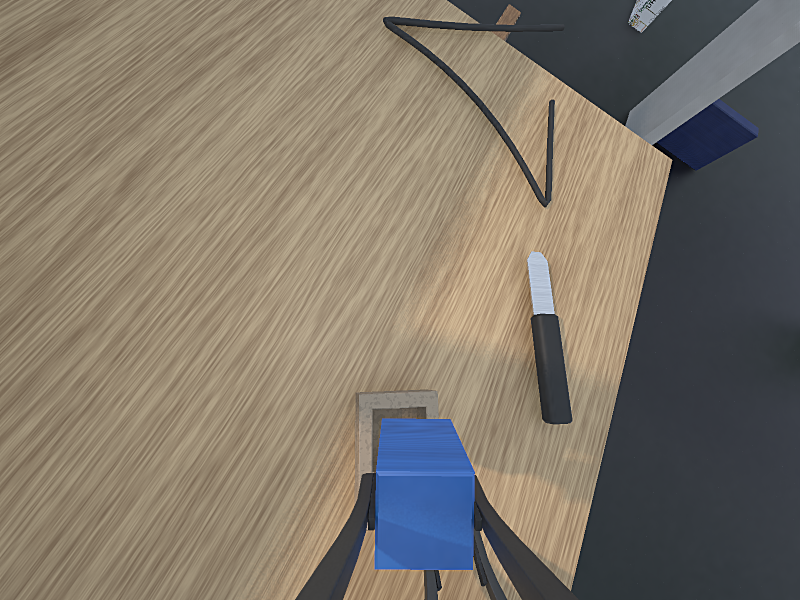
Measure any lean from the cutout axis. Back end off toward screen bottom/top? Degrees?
Toward screen bottom, 14°
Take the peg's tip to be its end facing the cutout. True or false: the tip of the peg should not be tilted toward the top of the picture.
True
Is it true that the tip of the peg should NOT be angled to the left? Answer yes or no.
no
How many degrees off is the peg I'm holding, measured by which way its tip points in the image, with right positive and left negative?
13°
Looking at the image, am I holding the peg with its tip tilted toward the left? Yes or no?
No
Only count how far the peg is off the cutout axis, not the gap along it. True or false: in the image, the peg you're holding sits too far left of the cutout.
True
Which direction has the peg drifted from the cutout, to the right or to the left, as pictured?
It has drifted to the left.
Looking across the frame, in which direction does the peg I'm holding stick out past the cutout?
To the left.
